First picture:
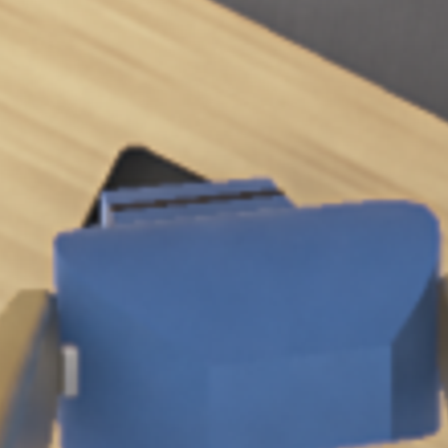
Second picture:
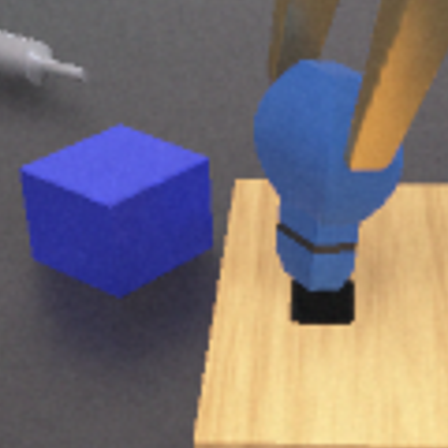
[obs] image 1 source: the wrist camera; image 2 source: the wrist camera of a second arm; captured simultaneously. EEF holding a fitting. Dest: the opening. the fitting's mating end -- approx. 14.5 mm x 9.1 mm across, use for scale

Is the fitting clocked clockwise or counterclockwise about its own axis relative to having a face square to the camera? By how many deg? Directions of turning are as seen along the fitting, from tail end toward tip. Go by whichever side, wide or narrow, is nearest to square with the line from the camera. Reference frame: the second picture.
Counterclockwise, 31 deg
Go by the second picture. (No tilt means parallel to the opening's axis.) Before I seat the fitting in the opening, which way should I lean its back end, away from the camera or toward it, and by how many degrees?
Toward the camera, by 10 degrees.
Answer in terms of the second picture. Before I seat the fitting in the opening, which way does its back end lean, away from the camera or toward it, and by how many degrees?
Away from the camera, by 10 degrees.
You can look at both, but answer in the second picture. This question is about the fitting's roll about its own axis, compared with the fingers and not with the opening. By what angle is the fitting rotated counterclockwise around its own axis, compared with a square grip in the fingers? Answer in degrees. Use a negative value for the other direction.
-1
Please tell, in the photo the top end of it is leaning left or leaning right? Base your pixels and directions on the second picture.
right
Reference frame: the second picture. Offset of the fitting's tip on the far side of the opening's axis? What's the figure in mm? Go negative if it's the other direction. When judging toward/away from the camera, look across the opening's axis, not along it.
-2
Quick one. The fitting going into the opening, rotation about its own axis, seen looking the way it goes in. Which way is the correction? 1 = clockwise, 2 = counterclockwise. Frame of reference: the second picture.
1
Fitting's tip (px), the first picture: (177, 221)
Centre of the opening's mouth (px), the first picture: (182, 242)
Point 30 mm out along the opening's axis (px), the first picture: (223, 306)
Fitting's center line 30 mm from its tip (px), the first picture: (266, 353)
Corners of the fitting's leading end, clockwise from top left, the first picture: (116, 190), (235, 179), (236, 251), (118, 264)
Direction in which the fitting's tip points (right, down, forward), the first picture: [-0.26, -0.11, 0.96]
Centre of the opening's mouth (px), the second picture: (322, 300)
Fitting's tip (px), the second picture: (311, 279)
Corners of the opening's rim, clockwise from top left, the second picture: (295, 278), (351, 279), (350, 323), (291, 322)
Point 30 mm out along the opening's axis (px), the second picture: (323, 153)
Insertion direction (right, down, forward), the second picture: [-0.05, 0.77, 0.64]
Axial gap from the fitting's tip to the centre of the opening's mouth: 6 mm
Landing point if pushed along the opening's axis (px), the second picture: (311, 305)
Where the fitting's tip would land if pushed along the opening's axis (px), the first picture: (171, 212)
